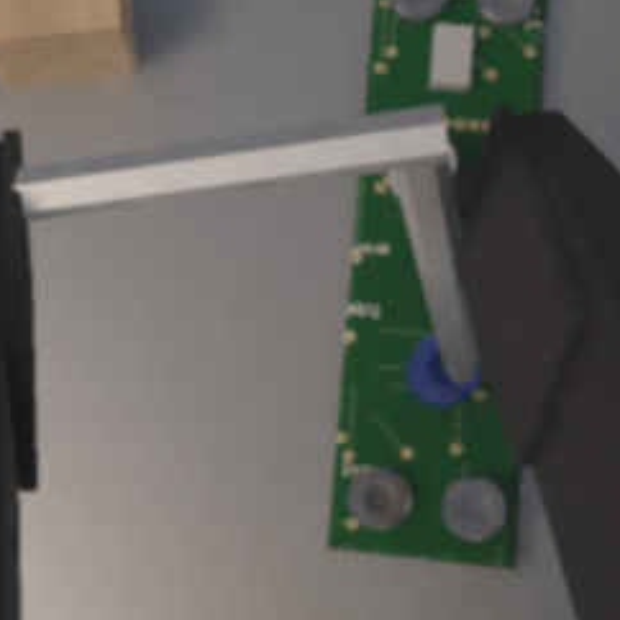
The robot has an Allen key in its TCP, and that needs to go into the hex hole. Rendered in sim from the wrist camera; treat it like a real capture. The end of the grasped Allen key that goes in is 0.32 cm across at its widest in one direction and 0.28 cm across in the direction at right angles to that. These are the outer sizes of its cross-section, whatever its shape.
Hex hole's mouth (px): (445, 367)
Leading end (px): (462, 368)
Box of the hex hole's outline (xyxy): [427, 351, 463, 383]
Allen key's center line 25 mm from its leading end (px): (450, 308)
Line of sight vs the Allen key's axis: 11°
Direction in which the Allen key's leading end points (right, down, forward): [0.30, 0.23, 0.92]
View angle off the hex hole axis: 12°
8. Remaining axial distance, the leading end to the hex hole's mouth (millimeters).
Can't tell exactly when looking along the axis: roughly 0 to 14 mm. A look from the side would help.
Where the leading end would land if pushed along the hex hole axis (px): (456, 376)
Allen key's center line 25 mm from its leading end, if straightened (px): (502, 313)
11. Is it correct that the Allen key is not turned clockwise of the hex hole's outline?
Yes
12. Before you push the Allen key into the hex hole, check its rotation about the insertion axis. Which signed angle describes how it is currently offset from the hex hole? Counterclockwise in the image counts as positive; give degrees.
+10°
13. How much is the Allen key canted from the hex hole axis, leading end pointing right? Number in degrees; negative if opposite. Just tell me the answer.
9
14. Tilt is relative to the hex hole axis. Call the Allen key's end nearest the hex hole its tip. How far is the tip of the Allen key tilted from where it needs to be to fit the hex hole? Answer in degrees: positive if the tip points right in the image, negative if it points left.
+9°
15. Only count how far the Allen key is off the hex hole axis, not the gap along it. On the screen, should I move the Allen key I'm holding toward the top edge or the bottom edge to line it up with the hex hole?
top
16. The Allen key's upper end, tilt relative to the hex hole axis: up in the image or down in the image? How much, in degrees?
Up, 1°
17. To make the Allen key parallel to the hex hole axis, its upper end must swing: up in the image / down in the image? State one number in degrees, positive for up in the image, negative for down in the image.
-1
